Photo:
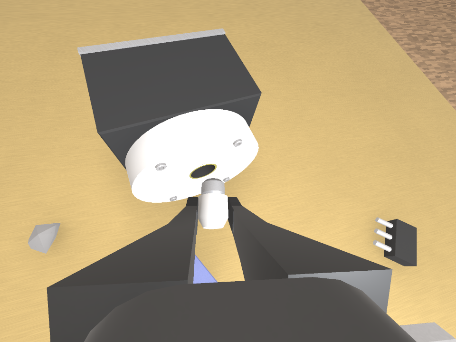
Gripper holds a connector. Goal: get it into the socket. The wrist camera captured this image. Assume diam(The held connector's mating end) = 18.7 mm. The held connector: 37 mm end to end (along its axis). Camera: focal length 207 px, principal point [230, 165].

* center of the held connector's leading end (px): [213, 181]
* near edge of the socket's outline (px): [201, 166]
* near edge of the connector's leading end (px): [212, 178]
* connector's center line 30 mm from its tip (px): [213, 217]
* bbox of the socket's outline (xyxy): [191, 164, 215, 177]
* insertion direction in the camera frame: [-0.40, -0.85, 0.35]
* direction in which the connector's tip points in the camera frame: [-0.04, -0.91, 0.42]
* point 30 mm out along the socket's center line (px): [218, 208]
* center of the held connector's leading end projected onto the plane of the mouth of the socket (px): [211, 176]
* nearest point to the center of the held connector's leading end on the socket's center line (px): [205, 176]

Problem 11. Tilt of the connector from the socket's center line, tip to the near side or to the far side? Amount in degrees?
far side, 3°

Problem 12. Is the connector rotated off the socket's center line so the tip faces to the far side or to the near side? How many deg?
far side, 3°

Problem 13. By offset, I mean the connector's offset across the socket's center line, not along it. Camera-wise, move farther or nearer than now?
Nearer

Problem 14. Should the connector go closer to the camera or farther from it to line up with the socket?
Closer

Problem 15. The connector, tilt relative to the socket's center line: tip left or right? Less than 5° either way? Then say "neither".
right

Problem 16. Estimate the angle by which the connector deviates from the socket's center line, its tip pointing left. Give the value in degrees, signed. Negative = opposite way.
-21
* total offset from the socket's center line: 18.1 mm
